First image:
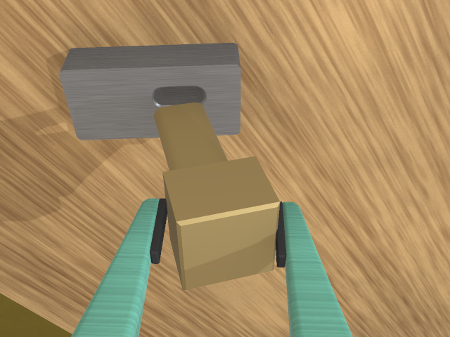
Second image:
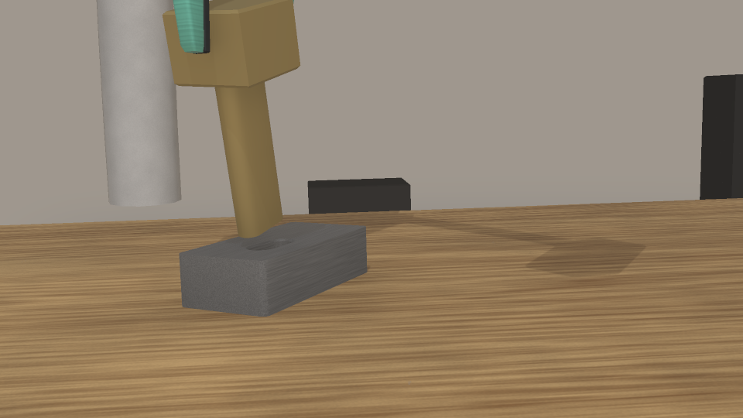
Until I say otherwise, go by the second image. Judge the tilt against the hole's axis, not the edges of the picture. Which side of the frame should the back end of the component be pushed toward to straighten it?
Right

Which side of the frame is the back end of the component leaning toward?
Left

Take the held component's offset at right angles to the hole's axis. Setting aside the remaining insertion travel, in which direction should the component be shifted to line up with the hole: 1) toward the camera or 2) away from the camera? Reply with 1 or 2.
1

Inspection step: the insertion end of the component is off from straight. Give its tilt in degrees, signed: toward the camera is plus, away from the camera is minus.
-13°

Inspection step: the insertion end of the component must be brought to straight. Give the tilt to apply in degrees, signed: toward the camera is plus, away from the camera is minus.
13°

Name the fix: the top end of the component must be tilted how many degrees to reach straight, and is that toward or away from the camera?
13 degrees away from the camera

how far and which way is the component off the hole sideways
3.3 mm left
